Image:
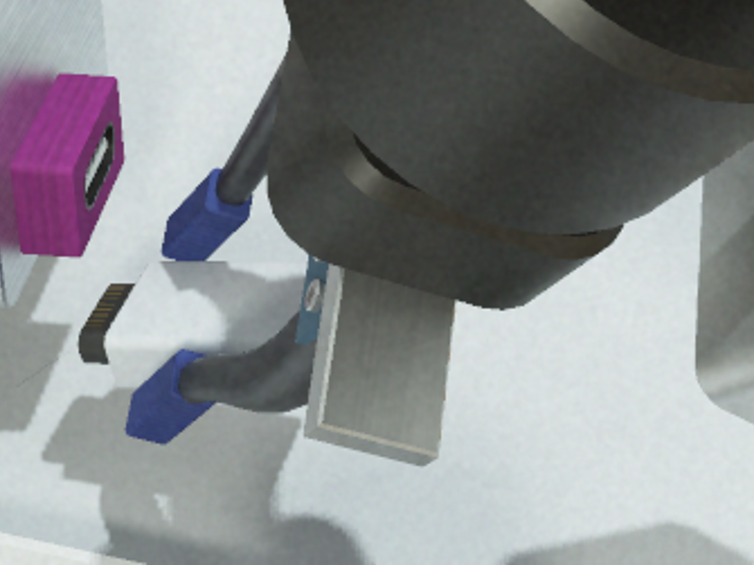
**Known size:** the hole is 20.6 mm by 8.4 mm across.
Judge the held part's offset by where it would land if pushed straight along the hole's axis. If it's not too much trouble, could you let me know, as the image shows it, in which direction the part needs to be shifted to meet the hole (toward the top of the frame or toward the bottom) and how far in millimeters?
Toward the top of the frame, 30.5 mm
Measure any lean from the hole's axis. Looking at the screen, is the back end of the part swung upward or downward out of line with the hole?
upward
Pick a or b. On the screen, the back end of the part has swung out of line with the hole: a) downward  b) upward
b
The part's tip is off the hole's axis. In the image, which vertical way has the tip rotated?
Down
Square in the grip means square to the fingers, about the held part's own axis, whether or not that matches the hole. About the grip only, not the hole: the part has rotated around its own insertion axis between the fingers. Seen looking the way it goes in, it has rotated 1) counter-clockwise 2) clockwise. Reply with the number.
2
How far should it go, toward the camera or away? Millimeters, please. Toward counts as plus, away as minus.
+4.9 mm
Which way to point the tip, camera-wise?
Toward the camera.
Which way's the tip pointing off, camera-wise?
Away from the camera.
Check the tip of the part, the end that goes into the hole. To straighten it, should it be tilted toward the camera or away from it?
Toward the camera
